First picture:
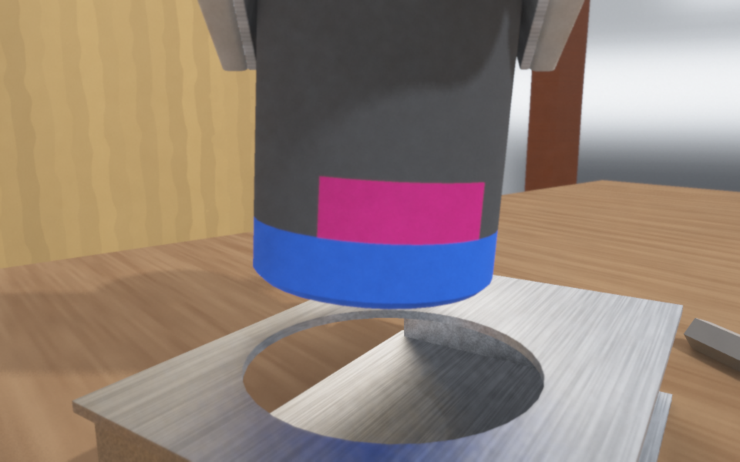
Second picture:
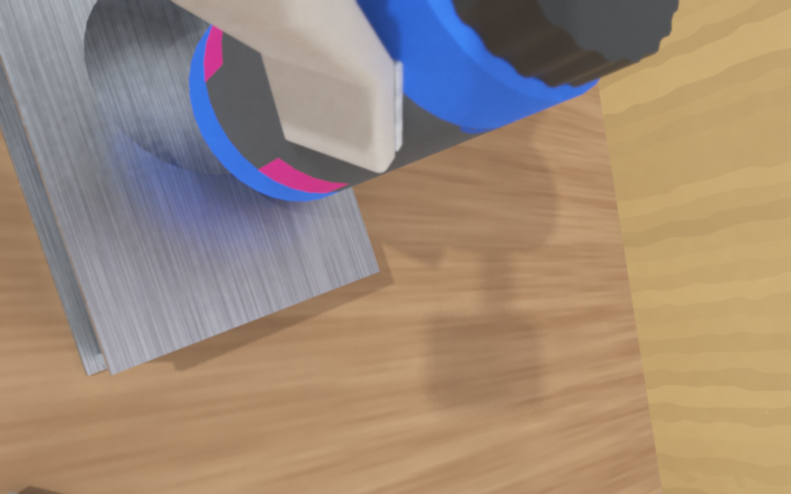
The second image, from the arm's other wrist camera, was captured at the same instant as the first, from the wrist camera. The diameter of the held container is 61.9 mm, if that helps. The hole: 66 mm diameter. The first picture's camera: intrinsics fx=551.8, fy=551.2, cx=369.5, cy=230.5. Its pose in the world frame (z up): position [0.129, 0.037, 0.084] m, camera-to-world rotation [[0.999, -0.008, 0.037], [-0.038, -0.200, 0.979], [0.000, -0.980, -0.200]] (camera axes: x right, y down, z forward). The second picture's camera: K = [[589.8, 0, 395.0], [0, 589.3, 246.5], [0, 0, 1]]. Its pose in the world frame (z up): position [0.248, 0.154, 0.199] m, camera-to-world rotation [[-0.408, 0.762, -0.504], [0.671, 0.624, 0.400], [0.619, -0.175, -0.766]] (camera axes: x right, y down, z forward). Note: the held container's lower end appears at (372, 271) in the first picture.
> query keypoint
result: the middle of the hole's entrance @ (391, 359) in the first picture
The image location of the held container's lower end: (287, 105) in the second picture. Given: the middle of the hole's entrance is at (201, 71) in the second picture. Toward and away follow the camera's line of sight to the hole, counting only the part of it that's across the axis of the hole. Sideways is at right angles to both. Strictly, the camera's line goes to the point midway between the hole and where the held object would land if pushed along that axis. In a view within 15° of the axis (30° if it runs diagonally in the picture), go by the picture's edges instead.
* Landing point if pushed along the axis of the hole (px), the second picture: (267, 120)
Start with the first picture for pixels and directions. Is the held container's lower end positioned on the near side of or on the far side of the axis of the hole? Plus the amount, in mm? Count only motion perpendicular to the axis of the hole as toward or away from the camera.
24.3 mm to the far side
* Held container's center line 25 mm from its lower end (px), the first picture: (378, 177)
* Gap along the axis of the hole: 13.7 mm
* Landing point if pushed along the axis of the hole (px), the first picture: (372, 320)
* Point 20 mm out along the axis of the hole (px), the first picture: (392, 274)
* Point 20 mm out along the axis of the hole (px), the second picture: (227, 43)
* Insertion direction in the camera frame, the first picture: [0.00, 0.98, 0.20]
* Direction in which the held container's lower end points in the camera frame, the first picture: [-0.06, 0.98, 0.20]
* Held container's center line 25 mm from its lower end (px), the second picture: (327, 76)
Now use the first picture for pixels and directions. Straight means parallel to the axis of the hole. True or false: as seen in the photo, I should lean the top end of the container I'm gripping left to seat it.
True
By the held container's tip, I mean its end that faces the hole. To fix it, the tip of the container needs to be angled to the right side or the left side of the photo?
It needs to be angled to the right side.
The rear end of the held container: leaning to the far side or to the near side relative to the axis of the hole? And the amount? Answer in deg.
0 degrees
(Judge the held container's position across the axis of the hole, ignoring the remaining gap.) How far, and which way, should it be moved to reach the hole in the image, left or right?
4.8 mm right
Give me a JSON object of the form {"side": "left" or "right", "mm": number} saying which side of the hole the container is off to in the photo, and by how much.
{"side": "left", "mm": 4.8}
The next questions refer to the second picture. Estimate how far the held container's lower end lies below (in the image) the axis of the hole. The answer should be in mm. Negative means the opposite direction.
+24.1
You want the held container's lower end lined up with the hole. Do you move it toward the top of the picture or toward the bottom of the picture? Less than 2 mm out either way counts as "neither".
Up
